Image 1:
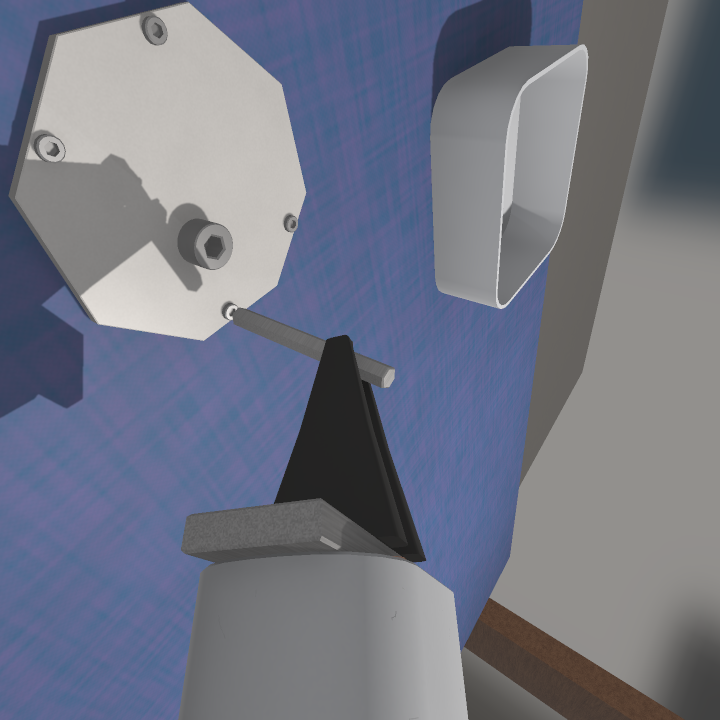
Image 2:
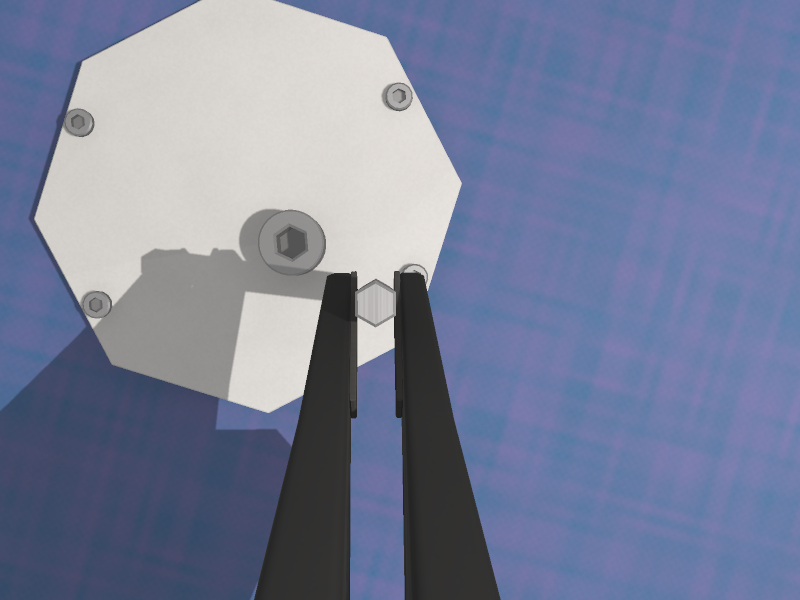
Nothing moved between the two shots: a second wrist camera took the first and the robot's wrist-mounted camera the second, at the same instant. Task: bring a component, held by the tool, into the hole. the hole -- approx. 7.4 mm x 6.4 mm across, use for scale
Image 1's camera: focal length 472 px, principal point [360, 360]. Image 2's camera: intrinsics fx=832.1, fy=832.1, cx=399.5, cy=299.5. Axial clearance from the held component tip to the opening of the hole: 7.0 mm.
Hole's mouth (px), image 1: [215, 247]
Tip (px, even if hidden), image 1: [239, 316]
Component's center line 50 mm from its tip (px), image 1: [355, 364]
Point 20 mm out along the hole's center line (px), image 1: [257, 260]
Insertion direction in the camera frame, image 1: [-0.79, -0.32, 0.52]
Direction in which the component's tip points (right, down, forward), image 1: [-0.79, -0.32, 0.52]
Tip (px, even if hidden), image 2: [376, 294]
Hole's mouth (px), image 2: [290, 242]
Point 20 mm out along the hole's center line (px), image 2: [280, 238]
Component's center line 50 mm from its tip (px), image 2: [375, 301]
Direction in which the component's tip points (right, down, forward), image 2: [-0.03, -0.03, 1.00]
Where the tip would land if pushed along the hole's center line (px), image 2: [376, 293]
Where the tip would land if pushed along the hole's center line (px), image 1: [225, 310]
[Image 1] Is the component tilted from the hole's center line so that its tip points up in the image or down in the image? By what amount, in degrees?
0.0 degrees
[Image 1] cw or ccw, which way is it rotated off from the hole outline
cw
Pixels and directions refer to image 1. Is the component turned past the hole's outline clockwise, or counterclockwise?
clockwise
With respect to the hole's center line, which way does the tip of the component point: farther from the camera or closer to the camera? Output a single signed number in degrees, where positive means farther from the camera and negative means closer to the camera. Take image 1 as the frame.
0.0
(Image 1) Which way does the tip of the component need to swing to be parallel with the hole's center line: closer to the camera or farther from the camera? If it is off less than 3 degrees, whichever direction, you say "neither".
neither
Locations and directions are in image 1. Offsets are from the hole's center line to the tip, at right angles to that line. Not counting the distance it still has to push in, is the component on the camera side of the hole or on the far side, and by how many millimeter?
On the far side, 13 mm.
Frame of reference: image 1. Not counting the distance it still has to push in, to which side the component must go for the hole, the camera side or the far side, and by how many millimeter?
To the camera side, 13 mm.
